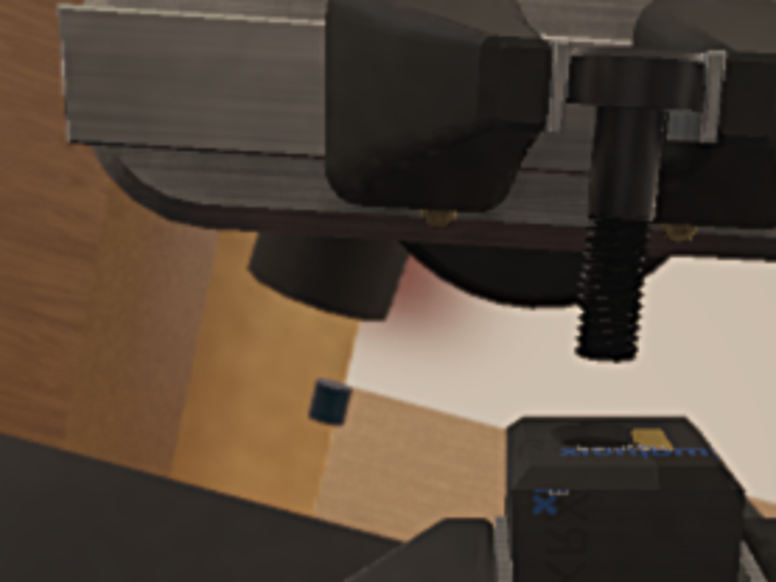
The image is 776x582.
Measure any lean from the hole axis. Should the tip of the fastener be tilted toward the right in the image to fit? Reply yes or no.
yes

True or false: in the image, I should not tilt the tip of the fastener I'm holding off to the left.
True

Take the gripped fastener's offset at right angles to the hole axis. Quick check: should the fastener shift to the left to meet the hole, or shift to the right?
It should shift to the left.

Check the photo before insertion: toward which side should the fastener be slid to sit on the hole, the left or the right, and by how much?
The left, 1 mm

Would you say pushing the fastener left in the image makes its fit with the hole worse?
No

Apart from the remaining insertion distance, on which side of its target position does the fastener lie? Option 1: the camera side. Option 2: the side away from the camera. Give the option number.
1
